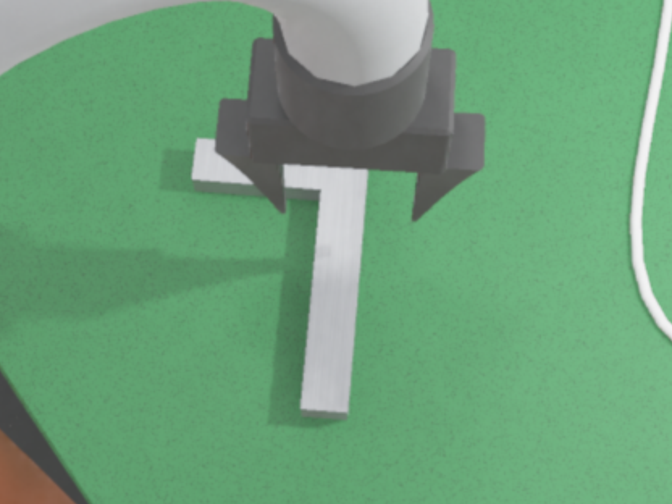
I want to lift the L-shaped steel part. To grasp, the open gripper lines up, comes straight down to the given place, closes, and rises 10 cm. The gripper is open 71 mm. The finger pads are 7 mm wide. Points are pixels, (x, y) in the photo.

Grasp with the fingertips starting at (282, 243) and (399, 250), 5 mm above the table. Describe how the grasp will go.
It's held firmly, and lifts cleanly.
